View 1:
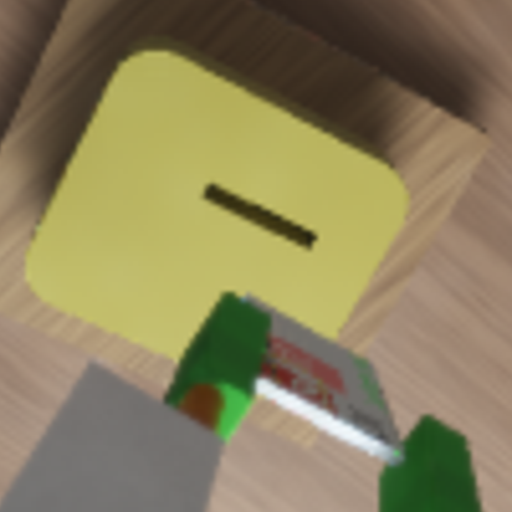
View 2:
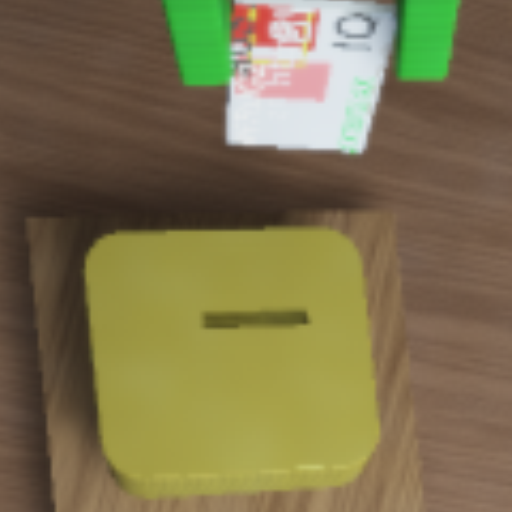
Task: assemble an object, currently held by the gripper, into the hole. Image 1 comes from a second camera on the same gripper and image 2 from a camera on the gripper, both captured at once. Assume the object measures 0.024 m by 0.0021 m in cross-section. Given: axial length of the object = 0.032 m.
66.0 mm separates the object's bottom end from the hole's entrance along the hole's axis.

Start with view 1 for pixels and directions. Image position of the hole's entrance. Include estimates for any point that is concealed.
(260, 216)
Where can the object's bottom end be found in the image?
(308, 333)
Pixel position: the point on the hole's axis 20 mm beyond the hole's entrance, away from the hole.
(266, 245)
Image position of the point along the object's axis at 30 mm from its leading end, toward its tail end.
(329, 417)
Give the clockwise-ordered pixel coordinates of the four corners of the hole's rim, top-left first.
(209, 181), (318, 235), (309, 251), (200, 197)
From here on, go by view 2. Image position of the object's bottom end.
(295, 142)
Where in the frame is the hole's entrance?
(255, 318)
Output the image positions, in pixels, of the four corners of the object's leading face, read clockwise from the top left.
(227, 131), (361, 140), (362, 152), (227, 143)
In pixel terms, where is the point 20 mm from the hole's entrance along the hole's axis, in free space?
(261, 278)
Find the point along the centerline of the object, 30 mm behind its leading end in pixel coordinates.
(315, 14)
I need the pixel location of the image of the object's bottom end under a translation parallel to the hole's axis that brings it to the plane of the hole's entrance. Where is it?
(267, 310)
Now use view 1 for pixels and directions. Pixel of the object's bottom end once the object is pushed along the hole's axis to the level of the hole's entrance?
(277, 215)
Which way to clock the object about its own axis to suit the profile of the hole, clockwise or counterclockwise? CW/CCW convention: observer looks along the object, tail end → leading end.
Counterclockwise
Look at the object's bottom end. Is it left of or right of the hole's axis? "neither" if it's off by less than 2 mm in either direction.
Right
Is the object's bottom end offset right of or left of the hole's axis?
Right
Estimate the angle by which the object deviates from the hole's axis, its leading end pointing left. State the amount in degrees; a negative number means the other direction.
0
